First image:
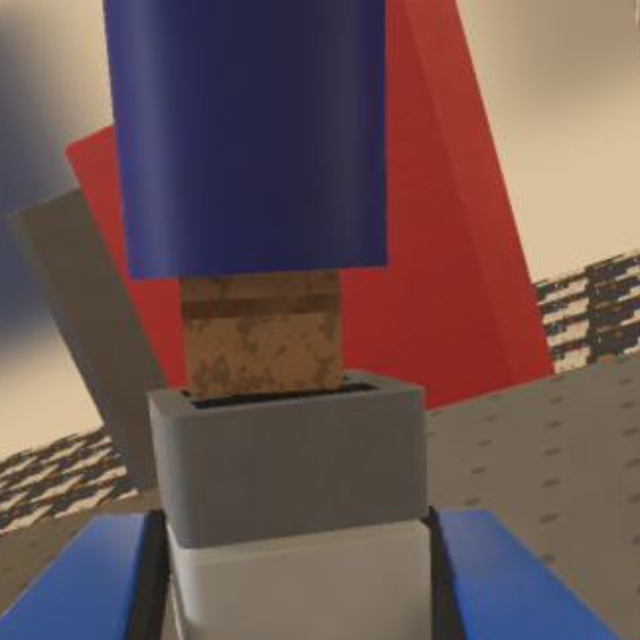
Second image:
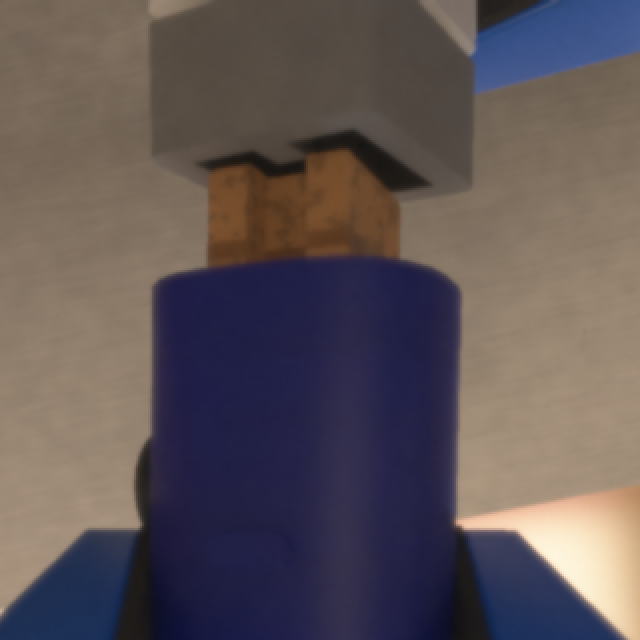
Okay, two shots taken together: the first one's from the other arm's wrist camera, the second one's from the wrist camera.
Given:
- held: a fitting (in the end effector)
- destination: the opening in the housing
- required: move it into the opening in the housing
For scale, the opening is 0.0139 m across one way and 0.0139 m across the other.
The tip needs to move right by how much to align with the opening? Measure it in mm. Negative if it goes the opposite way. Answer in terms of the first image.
+1
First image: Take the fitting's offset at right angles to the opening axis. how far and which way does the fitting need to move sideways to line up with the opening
1 mm right
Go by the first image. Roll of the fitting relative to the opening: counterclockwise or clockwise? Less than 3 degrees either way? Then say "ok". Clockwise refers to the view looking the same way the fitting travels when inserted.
Clockwise
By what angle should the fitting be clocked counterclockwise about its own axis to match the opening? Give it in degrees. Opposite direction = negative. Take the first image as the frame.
+7
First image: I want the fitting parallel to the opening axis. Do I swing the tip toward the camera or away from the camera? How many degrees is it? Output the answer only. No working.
0 degrees
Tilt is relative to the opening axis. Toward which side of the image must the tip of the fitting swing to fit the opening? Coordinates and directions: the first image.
Right
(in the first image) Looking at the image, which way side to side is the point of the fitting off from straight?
Left
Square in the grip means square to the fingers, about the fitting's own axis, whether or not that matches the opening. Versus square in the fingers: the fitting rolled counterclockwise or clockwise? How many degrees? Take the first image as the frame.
Counterclockwise, 25 degrees
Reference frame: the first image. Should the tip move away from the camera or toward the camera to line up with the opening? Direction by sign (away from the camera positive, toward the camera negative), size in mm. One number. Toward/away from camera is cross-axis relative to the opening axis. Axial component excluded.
-1
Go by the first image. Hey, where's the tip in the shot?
(261, 384)
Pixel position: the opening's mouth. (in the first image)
(274, 390)
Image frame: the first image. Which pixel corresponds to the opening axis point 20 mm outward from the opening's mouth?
(252, 126)
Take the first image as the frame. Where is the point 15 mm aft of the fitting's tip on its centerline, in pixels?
(251, 192)
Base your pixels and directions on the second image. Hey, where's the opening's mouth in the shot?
(317, 174)
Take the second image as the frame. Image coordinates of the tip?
(308, 185)
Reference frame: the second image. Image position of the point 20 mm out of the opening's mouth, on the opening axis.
(316, 422)
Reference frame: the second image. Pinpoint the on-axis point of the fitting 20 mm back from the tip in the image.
(305, 427)
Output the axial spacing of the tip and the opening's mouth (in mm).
0 mm
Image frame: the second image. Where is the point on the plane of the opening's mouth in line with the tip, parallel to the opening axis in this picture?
(308, 180)
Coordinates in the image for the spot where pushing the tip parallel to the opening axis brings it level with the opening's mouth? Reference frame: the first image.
(261, 389)
